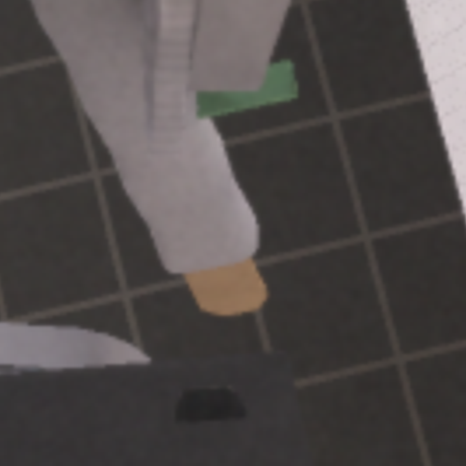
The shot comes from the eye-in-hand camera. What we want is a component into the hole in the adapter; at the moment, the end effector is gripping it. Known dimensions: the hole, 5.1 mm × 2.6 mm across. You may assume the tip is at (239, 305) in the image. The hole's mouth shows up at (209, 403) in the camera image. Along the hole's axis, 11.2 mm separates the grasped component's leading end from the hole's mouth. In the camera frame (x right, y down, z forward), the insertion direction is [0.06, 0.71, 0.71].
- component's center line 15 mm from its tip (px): (177, 173)
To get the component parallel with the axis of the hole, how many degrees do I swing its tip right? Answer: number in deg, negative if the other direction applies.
-17
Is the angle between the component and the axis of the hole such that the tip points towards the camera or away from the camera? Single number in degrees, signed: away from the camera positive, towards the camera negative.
+5
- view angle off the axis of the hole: 34 degrees
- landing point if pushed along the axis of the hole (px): (232, 401)
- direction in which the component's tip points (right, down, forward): [0.36, 0.64, 0.68]
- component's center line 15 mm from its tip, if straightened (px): (252, 157)
